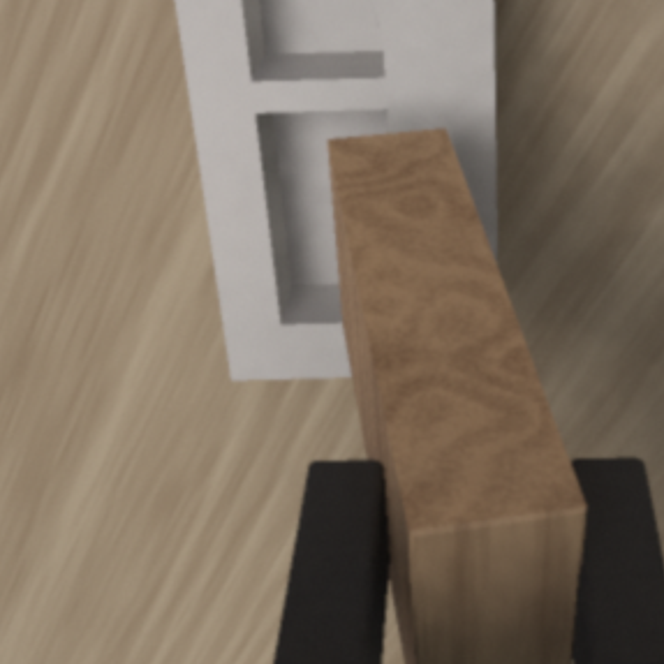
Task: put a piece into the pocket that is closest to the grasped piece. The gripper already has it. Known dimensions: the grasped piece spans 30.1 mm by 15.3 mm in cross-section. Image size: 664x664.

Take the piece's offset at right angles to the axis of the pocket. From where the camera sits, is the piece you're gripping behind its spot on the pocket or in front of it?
In front
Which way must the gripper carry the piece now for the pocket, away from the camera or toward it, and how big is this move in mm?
Away from the camera, 6 mm.
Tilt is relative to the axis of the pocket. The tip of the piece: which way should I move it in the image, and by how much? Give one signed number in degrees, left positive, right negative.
-12°
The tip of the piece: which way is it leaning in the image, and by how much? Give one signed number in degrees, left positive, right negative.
12°
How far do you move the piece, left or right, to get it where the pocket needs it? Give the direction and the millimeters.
9 mm left
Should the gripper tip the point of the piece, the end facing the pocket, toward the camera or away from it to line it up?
Away from it
